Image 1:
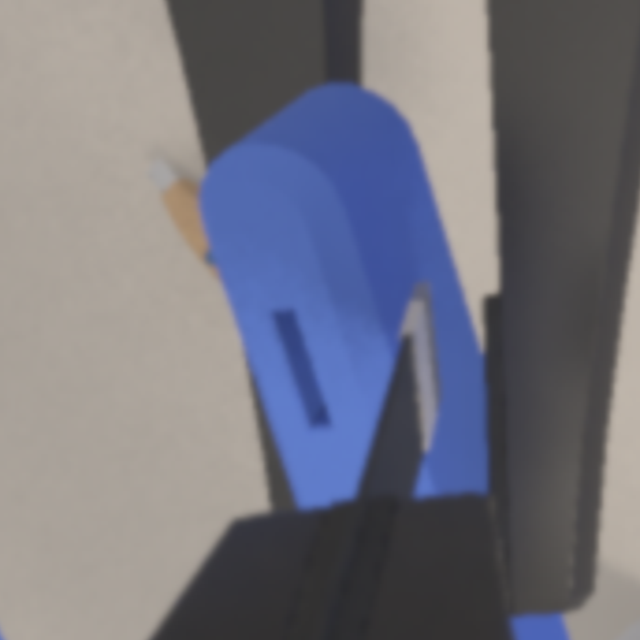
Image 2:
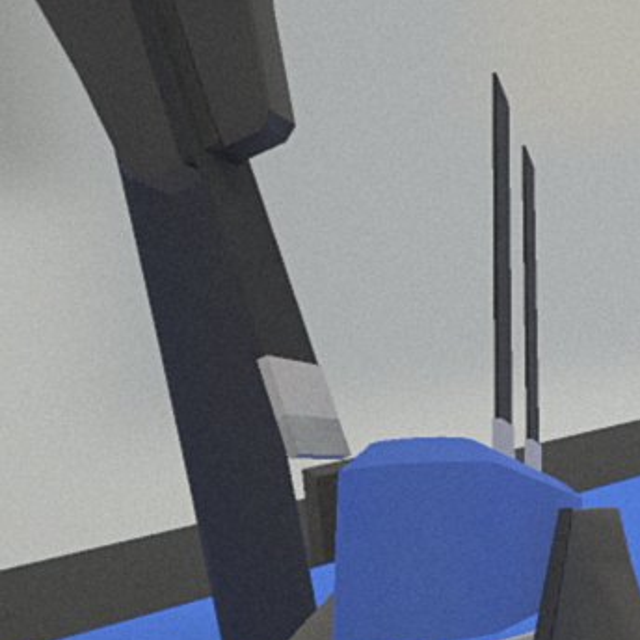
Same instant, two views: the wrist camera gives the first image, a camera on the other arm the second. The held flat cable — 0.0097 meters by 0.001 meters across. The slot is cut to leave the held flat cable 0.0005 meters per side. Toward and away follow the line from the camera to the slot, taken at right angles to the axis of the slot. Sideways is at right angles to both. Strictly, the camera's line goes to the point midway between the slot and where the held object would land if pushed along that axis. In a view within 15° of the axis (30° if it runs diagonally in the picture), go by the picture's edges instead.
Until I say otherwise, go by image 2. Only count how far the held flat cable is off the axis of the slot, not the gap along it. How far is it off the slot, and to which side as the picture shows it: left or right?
12.8 mm to the left
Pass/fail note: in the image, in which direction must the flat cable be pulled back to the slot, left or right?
Right
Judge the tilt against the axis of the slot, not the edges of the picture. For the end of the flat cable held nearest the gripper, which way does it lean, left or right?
left
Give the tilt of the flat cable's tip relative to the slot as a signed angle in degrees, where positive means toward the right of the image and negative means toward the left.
+19°
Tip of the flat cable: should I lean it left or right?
Left.
